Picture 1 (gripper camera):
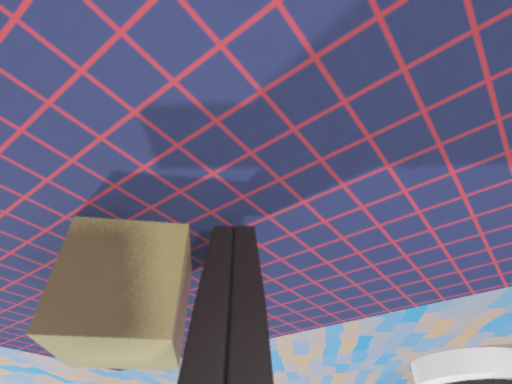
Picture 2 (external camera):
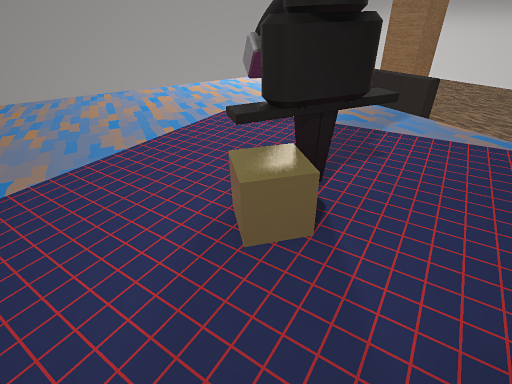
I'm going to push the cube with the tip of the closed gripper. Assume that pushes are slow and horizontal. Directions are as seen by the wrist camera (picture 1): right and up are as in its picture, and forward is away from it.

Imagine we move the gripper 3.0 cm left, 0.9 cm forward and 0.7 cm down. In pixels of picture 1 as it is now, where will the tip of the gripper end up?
(160, 248)

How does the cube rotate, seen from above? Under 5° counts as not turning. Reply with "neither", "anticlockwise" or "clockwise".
anticlockwise
